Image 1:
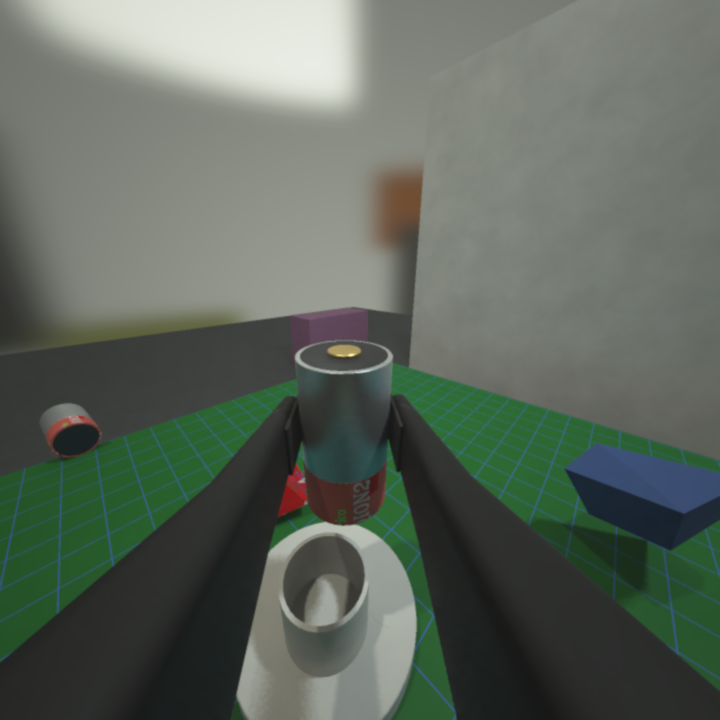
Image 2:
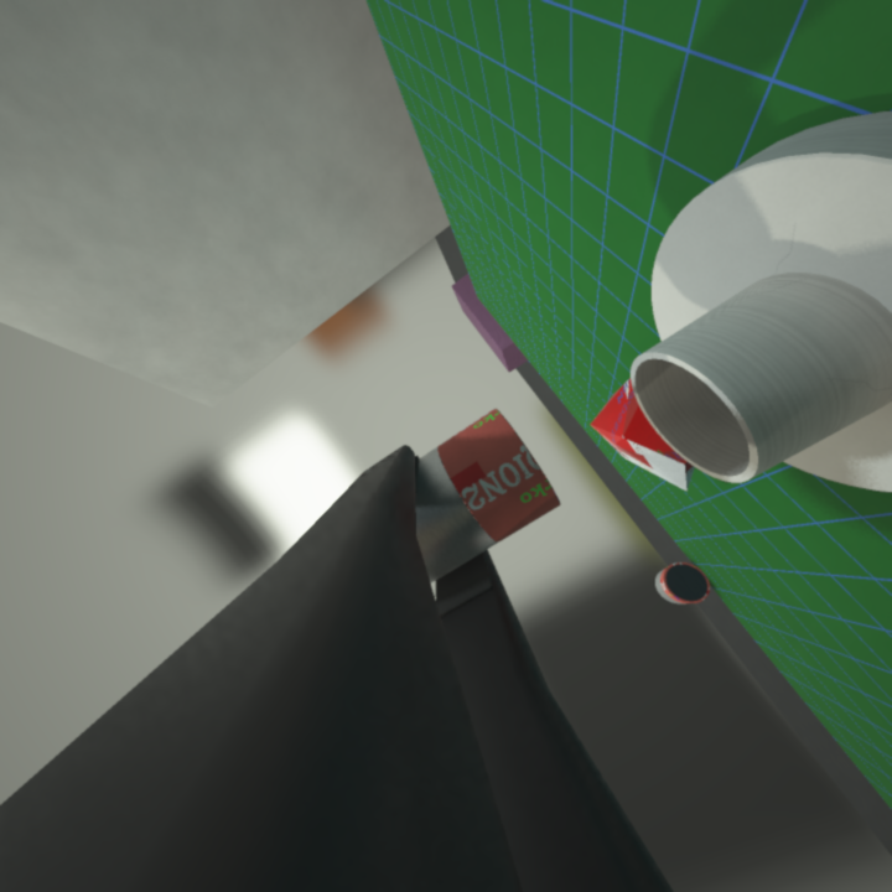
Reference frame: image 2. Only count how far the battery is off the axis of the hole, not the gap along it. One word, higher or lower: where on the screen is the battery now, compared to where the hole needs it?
higher
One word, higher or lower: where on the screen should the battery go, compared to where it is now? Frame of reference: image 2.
lower
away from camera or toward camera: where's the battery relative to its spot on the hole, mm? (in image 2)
away from camera, 2.8 mm
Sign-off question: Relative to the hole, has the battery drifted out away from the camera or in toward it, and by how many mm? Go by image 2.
Out away from the camera, 2.8 mm
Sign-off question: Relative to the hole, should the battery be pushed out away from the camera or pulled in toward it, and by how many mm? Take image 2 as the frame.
In toward the camera, 2.8 mm
